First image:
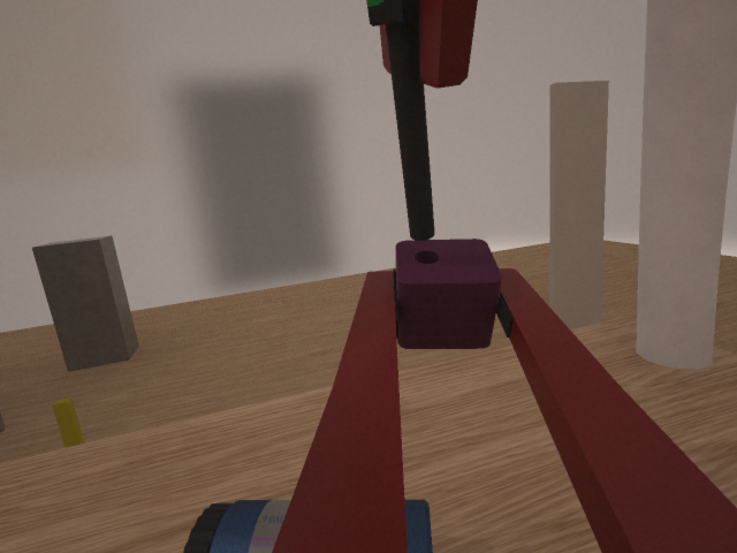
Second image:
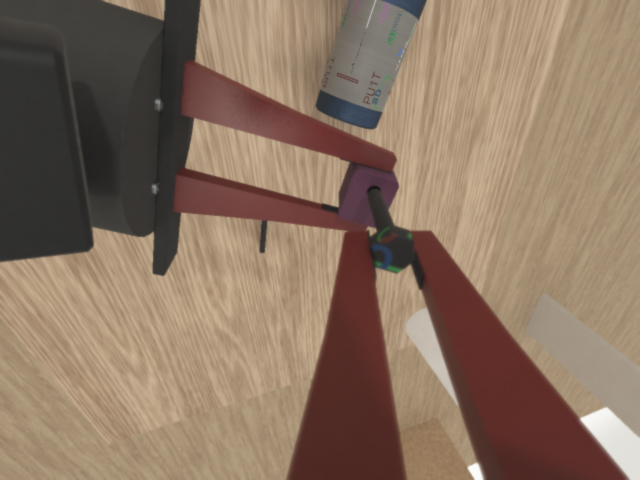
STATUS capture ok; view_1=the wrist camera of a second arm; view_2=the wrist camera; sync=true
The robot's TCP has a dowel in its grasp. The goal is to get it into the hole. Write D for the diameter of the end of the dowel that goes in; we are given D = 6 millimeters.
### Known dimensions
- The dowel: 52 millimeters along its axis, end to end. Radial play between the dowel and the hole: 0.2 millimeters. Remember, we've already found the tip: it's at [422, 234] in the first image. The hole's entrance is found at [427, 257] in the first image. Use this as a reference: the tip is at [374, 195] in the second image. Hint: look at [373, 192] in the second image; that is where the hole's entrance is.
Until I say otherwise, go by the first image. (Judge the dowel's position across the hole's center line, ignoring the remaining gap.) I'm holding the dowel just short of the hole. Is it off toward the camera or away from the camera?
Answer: It's off toward the camera.
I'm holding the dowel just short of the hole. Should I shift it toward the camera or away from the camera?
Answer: I should shift it away from the camera.
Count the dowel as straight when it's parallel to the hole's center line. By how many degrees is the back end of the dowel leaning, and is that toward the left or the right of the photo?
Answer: 7°, toward the left.
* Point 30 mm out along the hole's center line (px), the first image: [432, 136]
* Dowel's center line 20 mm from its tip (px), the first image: [414, 153]
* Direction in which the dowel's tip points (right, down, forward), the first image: [0.17, 0.80, 0.57]
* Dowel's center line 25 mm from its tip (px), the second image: [382, 218]
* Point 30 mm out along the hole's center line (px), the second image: [381, 227]
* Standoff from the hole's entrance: 7.2 mm
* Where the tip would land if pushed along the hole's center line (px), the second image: [373, 188]
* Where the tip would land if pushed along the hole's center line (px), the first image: [421, 259]
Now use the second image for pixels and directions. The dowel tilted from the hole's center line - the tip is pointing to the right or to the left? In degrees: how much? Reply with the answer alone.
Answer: 2° left
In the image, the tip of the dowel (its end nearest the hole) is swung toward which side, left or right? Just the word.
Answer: left
